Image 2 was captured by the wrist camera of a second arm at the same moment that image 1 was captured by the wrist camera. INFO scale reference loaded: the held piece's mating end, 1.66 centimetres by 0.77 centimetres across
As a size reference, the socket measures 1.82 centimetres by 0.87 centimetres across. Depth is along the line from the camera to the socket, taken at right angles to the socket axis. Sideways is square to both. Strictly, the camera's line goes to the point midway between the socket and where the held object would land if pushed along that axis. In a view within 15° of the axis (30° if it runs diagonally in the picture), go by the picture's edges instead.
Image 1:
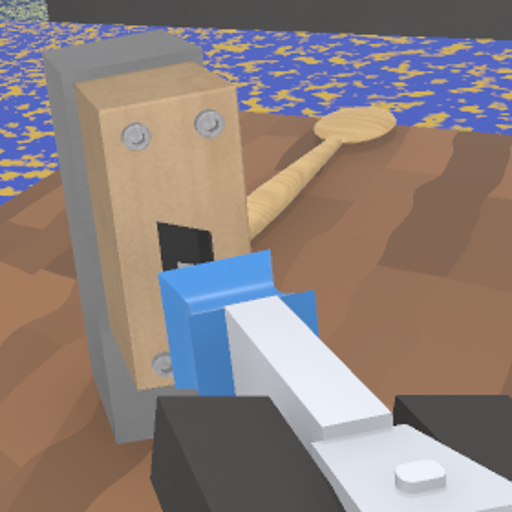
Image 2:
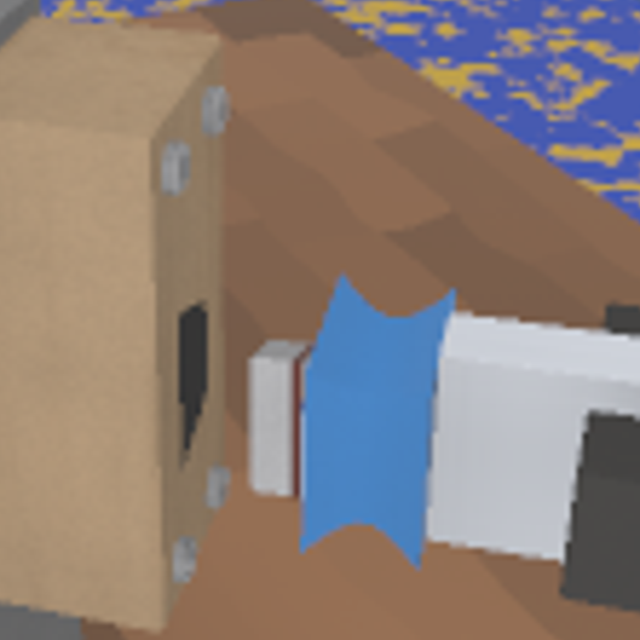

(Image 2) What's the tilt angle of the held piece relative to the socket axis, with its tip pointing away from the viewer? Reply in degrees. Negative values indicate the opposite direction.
-1
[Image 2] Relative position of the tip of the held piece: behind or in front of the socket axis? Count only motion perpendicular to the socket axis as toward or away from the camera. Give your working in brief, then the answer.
Image 2: tip at [258, 402], socket at [193, 370]
Image 1: tip at [204, 298], socket at [188, 264]
Let g be the gap along the axis, d the offset away from image 2's camera, and s the offset downward in image 2
s ≈ 2.2 mm
In image 2 it looks 7.0 mm out along the axis: 0.97 g + 0.24 d = 7.0
In image 1 it looks 5.8 mm out along the axis: 0.58 g + 0.72 d + 0.38 s = 5.8
Solving: g = 6.9 mm, d = 1.4 mm
Answer: Behind
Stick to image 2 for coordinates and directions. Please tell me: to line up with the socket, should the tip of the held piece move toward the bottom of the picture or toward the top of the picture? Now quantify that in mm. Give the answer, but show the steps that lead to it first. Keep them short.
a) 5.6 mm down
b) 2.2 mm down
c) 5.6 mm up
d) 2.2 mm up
Tip at [258, 402], socket at [193, 370]
Gap along the axis ≈ 6.9 mm
Pushed straight in, it lands at [193, 392]
Its miss has a component of 21.4 px toward the bottom of the picture
Scale that way ≈ 9.89 px/mm
Offset = 21.4 / 9.89 = 2.2 mm
Answer: d
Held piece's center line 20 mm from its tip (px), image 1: [265, 378]
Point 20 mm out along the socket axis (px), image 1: [239, 332]
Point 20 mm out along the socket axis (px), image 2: [389, 400]
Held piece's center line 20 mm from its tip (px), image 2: [457, 431]
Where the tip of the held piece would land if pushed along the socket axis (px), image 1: [188, 277]
